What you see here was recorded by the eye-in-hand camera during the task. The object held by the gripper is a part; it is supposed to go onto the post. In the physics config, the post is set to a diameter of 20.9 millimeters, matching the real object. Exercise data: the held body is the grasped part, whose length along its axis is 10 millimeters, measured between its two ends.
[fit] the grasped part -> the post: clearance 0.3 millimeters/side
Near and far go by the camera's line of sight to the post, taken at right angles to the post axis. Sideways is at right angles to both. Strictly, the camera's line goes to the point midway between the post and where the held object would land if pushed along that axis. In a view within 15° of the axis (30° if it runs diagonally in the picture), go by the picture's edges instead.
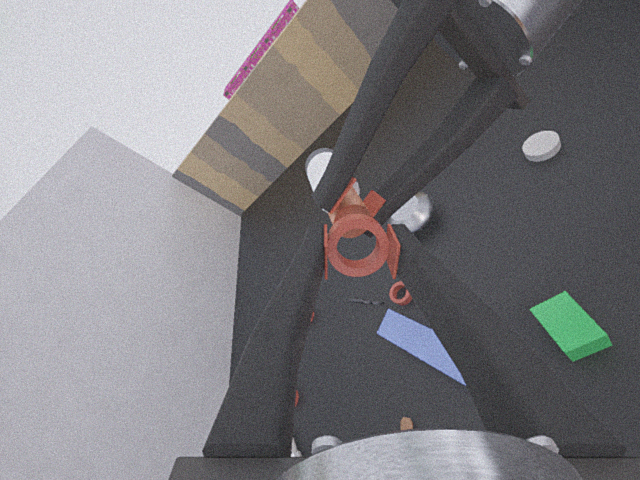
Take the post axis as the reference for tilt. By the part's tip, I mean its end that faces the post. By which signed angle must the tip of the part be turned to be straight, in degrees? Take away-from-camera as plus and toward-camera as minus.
-16.4°

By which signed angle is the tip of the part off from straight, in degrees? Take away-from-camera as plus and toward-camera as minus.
+16.4°

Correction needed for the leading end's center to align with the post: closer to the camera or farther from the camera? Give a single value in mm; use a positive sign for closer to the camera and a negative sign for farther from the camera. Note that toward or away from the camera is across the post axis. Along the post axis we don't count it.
6.0

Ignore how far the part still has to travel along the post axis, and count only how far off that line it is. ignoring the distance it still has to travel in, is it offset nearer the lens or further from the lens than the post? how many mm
further from the lens, 6.0 mm

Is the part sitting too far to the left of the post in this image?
Yes

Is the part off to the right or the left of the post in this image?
The left

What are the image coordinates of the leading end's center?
[355, 241]

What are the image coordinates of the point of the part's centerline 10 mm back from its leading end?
[358, 248]

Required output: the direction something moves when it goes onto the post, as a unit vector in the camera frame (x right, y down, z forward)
[-0.17, -0.55, 0.82]

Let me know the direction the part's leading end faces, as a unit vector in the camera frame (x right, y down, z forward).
[0.01, -0.34, 0.94]

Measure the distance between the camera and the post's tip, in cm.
15.9 cm

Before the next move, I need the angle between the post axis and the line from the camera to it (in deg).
33.9°

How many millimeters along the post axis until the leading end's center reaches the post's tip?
9.4 mm

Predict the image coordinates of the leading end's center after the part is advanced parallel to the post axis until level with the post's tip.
[351, 232]
